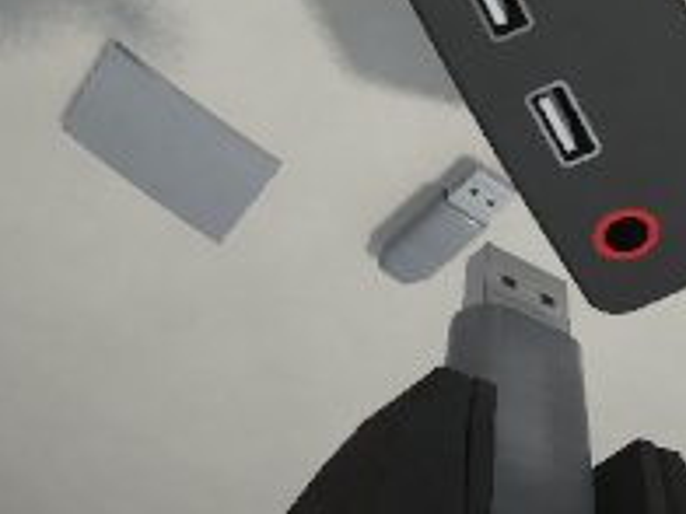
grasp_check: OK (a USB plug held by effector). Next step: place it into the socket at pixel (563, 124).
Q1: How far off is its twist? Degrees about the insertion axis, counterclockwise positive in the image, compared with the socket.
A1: +28
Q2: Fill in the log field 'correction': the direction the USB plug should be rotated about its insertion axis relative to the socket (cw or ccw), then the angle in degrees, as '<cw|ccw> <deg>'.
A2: cw 28
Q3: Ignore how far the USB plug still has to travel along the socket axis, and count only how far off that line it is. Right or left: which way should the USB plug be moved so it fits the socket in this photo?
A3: right
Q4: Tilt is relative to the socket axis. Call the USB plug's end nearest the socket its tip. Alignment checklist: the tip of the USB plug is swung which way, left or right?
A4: right
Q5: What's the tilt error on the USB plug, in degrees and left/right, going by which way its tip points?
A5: 4° right
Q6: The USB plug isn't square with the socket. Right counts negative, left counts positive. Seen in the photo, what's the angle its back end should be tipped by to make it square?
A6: -4°
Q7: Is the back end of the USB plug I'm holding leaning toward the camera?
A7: No.
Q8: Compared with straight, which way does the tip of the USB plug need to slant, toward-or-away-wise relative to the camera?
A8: Away from the camera
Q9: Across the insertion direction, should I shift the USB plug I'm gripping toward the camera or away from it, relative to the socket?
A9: I should shift it toward the camera.
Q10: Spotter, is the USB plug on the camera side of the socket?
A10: No
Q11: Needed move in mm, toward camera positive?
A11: 8.9 mm
